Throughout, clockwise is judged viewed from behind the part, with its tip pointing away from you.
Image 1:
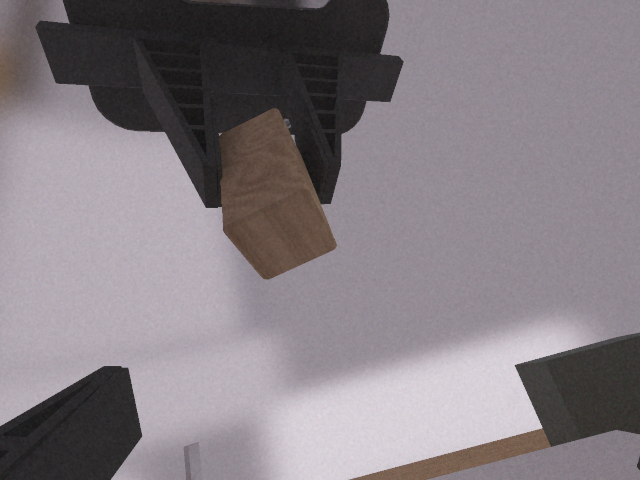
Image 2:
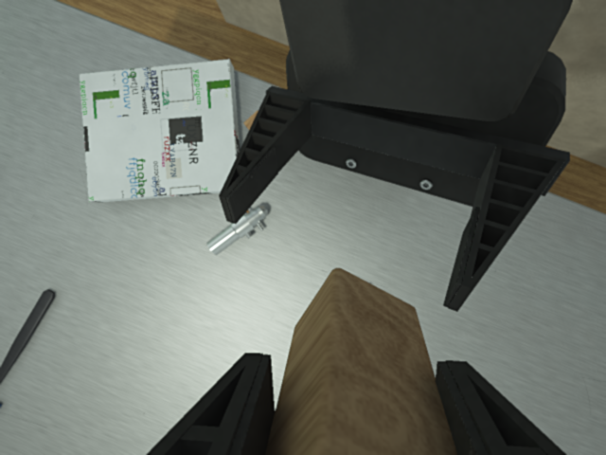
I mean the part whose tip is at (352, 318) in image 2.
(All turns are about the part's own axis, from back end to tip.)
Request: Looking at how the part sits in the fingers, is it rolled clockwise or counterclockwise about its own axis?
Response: clockwise
